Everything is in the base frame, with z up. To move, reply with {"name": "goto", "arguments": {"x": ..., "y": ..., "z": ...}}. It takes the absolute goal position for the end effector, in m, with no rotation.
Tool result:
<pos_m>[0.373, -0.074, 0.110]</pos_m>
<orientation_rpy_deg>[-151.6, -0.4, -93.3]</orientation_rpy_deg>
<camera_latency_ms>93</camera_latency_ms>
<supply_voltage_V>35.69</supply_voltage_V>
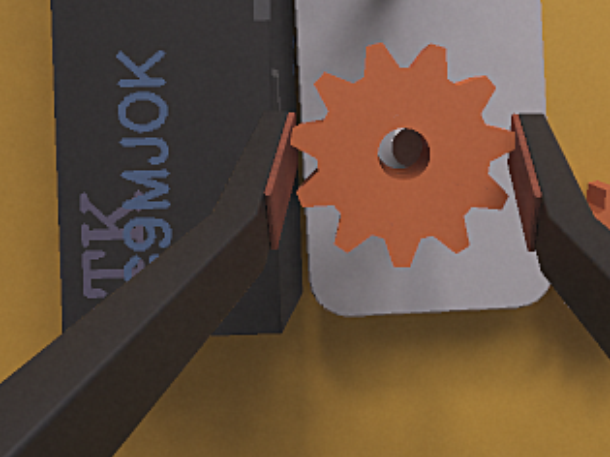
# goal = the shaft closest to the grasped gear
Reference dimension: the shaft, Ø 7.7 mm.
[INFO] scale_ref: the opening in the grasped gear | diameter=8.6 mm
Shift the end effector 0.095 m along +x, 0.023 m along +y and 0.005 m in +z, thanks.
{"name": "goto", "arguments": {"x": 0.468, "y": -0.051, "z": 0.115}}
